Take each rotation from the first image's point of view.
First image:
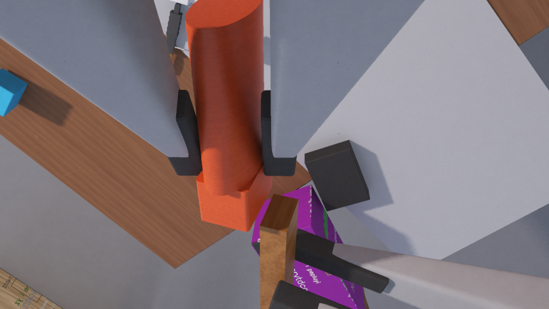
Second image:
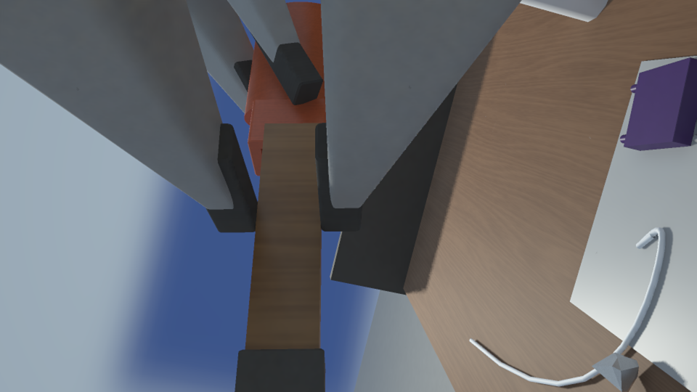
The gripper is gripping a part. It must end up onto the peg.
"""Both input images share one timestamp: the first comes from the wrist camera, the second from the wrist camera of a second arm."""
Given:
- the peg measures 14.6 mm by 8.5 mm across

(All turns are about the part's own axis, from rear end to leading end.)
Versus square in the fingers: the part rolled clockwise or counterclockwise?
clockwise
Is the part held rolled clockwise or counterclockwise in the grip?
clockwise
